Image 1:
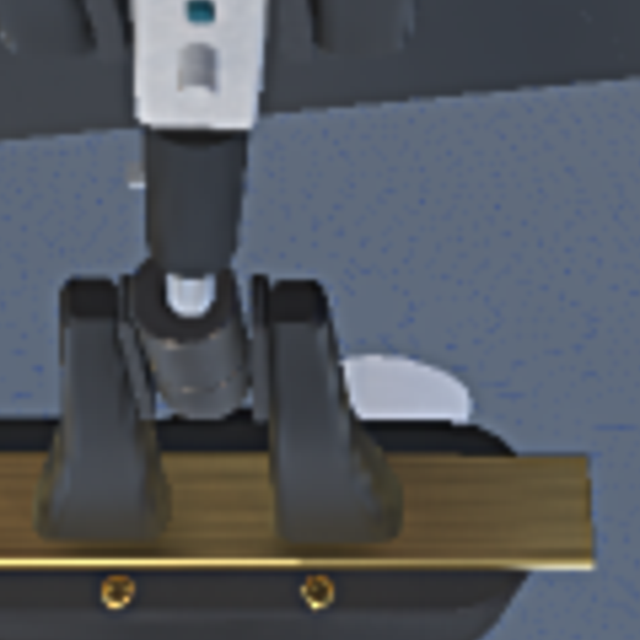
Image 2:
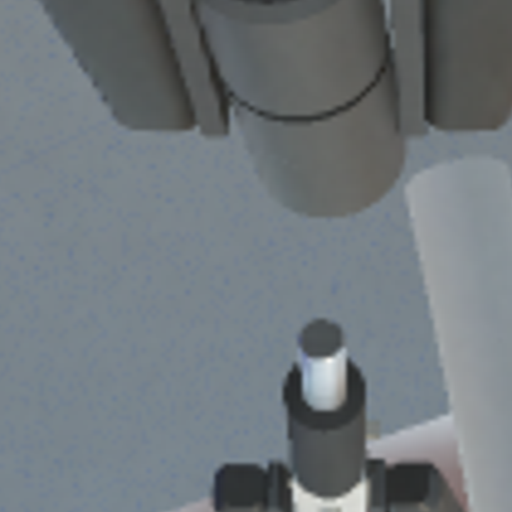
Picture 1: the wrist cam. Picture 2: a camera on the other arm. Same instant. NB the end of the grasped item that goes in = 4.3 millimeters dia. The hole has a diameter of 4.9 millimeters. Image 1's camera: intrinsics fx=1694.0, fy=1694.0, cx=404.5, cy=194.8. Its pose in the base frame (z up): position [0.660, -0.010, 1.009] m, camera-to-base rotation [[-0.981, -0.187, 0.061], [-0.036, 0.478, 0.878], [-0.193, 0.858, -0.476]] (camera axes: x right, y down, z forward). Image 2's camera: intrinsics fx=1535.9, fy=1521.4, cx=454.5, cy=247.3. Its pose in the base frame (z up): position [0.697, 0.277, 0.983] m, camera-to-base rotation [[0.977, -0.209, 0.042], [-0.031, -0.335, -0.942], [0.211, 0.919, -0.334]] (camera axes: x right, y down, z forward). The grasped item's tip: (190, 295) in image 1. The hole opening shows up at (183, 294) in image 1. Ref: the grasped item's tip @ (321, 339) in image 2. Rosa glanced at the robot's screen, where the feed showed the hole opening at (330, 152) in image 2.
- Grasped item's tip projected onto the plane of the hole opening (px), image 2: (287, 244)
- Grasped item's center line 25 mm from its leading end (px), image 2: (326, 420)
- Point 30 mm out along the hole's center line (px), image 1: (151, 183)
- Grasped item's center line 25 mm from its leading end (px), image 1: (194, 191)
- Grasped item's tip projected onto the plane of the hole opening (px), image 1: (209, 363)
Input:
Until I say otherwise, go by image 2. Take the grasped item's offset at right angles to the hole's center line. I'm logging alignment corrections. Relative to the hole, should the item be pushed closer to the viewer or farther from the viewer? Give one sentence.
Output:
It should be pushed farther from the viewer.
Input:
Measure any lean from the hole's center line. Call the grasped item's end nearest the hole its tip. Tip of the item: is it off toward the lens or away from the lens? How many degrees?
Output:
Toward the lens, 2.2°
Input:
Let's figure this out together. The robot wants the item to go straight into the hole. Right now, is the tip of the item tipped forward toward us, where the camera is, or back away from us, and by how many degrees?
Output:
Forward toward us, 2.2 degrees.
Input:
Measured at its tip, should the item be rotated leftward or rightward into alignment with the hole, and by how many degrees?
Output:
Leftward, 5.8°
